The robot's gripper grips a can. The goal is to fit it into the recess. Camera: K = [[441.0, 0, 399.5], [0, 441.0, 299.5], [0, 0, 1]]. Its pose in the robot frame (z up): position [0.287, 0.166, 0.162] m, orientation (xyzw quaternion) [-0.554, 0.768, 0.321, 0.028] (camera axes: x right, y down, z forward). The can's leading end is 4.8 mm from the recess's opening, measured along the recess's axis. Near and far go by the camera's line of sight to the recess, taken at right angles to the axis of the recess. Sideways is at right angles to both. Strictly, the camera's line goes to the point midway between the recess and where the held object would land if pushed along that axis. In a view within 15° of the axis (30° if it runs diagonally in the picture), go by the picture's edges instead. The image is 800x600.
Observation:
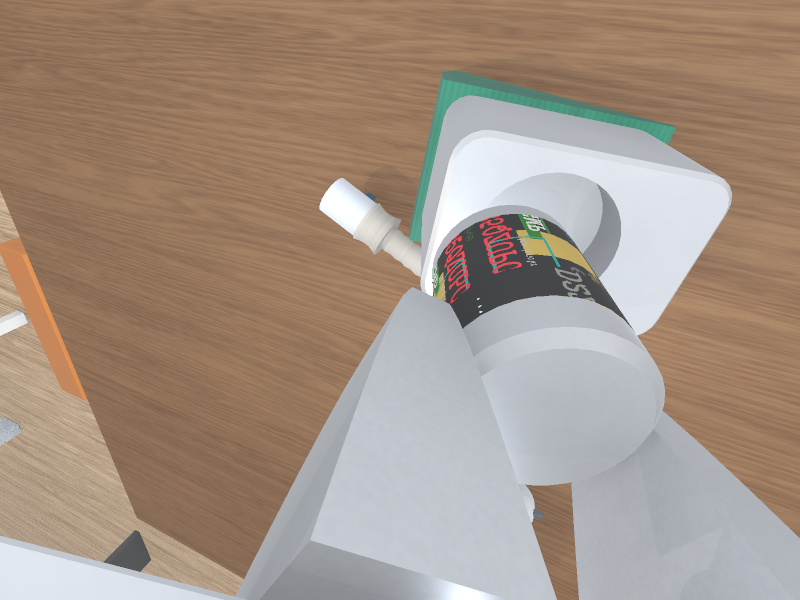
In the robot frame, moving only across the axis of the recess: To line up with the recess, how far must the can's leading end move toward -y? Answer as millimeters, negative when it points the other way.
10.7
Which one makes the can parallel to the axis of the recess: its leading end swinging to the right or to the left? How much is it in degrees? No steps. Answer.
Right, 1°
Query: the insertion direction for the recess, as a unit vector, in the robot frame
[0.21, 0.29, -0.93]
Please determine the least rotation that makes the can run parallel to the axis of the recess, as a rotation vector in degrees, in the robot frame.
[-1, -1, 0]
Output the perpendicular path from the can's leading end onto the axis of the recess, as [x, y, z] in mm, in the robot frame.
[-0.5, -10.7, -3.4]
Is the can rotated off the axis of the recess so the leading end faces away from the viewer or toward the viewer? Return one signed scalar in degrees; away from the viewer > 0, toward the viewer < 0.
1
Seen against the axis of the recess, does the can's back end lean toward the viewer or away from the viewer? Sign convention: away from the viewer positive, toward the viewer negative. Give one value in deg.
-1
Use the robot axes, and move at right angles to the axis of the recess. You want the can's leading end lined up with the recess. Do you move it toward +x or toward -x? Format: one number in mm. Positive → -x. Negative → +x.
0.5
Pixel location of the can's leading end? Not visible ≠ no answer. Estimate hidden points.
(501, 268)
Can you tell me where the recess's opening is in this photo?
(544, 244)
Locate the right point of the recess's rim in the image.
(619, 216)
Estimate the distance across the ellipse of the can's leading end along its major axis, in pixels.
125 px
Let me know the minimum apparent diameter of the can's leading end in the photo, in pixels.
105 px
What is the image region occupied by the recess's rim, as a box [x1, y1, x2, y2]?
[471, 172, 621, 304]
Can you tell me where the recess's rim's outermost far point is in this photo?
(563, 299)
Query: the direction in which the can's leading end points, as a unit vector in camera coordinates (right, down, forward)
[0.04, -0.54, 0.84]
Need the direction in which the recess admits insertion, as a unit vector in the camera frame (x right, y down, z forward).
[0.05, -0.56, 0.83]
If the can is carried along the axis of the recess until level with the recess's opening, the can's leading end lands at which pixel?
(498, 258)
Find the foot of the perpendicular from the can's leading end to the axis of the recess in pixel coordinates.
(548, 254)
